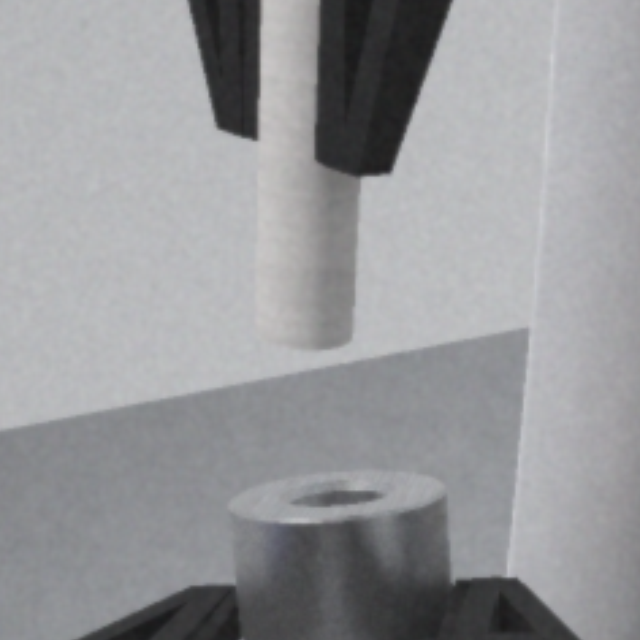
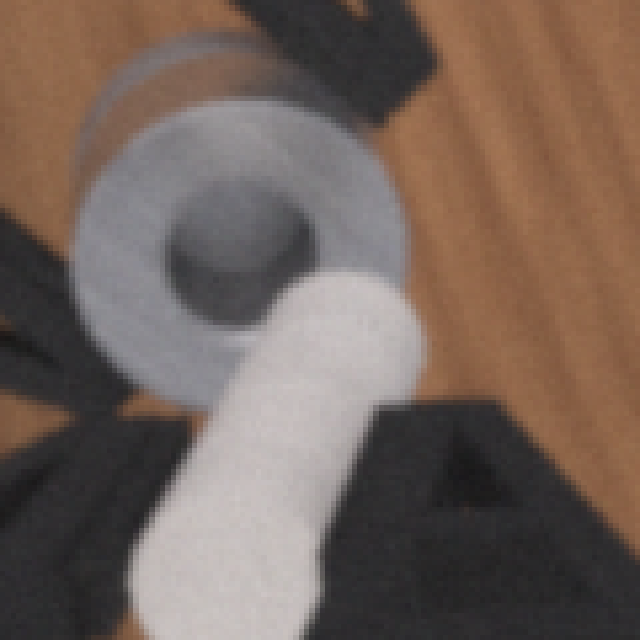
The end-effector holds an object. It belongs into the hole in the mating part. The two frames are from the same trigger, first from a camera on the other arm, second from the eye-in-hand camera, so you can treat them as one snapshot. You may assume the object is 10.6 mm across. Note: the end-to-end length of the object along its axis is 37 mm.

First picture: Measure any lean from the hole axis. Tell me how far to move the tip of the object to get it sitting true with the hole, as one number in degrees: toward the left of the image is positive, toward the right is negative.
-6°

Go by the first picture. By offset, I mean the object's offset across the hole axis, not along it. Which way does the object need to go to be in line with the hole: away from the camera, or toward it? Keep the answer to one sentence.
It needs to go toward the camera.

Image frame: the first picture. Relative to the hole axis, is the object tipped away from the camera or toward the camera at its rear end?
toward

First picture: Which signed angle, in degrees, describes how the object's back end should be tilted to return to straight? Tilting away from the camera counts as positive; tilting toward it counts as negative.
+13°
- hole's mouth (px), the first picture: (338, 492)
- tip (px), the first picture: (304, 334)
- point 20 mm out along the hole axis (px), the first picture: (324, 309)
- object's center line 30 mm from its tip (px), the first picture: (314, 53)
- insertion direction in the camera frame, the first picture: [0.04, 0.98, 0.20]
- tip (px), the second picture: (343, 347)
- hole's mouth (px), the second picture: (243, 262)
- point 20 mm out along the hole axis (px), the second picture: (263, 362)
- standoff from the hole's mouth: 17.0 mm
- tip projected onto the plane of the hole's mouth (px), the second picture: (320, 264)
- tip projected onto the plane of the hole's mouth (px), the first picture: (316, 485)

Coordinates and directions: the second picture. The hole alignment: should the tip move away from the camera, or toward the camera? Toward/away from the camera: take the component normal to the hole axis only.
toward

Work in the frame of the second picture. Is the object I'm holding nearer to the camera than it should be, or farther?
It's farther than it should be.

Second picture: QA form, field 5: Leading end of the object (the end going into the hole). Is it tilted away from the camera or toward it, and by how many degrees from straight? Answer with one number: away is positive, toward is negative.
4°

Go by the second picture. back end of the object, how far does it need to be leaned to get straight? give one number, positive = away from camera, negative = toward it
+4°
